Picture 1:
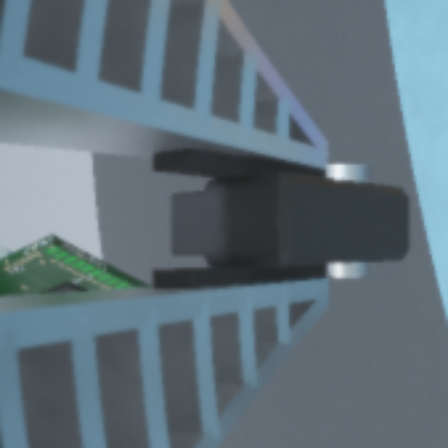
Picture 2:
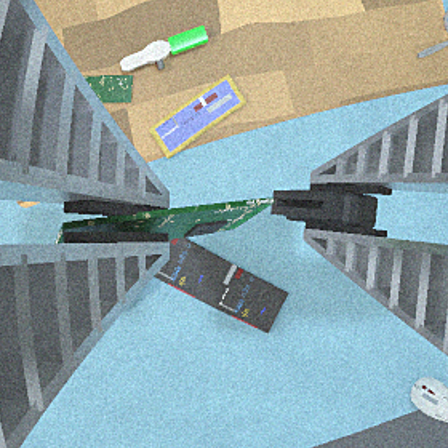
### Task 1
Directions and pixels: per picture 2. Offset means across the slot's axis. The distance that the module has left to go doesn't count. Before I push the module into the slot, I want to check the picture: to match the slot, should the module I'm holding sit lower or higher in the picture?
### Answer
higher

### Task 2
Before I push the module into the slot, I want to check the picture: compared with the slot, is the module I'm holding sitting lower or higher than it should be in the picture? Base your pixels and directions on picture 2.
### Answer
lower

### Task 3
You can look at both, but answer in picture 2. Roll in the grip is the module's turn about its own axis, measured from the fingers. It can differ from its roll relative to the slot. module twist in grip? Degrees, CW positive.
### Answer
-16.7°

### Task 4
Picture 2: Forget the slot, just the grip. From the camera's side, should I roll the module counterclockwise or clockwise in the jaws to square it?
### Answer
clockwise

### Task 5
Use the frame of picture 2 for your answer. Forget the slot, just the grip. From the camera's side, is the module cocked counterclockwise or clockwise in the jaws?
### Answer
counterclockwise

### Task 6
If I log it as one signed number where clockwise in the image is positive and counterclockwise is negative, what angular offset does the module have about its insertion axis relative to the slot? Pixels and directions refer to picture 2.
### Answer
-22.6°

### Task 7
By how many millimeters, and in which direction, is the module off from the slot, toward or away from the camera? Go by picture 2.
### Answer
9.4 mm toward the camera

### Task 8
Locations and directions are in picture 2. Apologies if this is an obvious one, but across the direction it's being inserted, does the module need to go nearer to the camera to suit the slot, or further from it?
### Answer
further

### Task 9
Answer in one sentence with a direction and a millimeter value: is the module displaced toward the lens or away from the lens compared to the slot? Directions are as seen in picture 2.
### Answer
It is displaced 9.4 mm toward the lens.

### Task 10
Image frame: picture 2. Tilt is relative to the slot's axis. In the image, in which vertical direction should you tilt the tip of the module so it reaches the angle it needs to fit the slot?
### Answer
Down

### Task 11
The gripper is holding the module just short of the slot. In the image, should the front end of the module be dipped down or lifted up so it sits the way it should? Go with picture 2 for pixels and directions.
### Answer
down

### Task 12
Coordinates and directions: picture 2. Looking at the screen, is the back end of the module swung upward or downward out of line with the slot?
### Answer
downward
